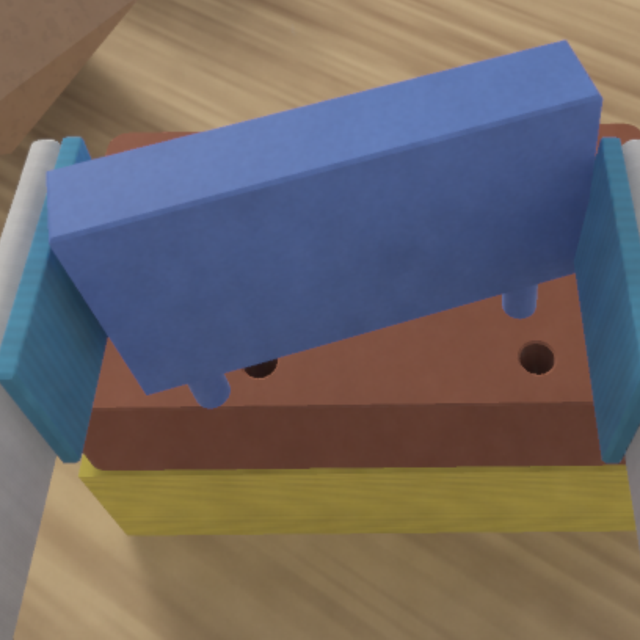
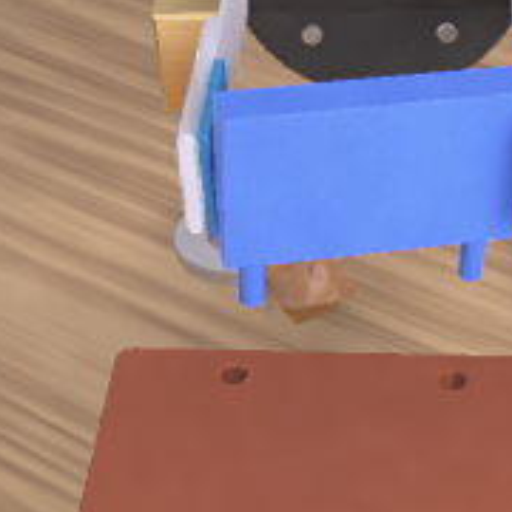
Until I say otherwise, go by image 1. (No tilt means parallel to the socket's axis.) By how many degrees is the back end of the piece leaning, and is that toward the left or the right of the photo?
3°, toward the left.
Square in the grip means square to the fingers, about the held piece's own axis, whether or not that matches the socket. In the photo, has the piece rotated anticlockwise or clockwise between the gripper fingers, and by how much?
It has rotated 16° anticlockwise between the fingers.
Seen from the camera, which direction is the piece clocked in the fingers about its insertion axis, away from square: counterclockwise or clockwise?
counterclockwise
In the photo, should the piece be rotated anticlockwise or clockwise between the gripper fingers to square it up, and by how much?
It should be rotated 16° clockwise between the fingers.
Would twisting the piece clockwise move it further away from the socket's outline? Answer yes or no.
No
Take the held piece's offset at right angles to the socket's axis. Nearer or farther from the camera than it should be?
nearer
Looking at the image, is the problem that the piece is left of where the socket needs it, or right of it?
It's left of it.
